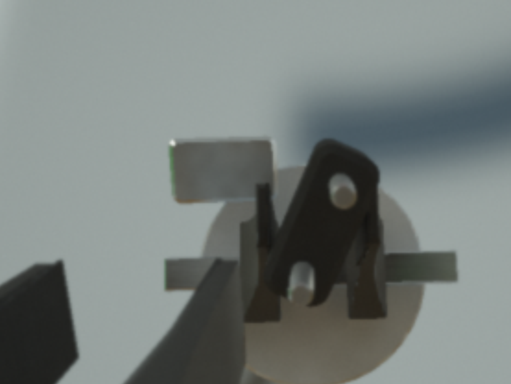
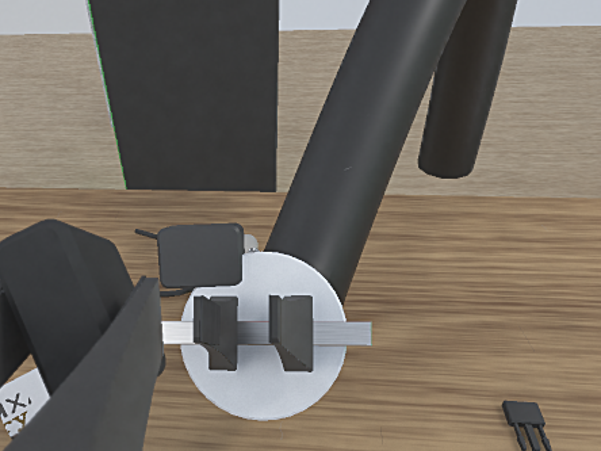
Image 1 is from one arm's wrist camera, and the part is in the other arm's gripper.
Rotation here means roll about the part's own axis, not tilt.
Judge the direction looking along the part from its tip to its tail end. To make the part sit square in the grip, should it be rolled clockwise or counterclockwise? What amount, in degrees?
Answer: 24° counterclockwise
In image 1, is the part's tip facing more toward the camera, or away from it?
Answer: Toward
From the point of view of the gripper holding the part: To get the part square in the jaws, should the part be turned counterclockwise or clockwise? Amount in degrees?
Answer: 24° clockwise
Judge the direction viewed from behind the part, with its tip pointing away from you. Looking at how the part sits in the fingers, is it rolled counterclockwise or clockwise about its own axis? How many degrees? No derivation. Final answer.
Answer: 24° counterclockwise
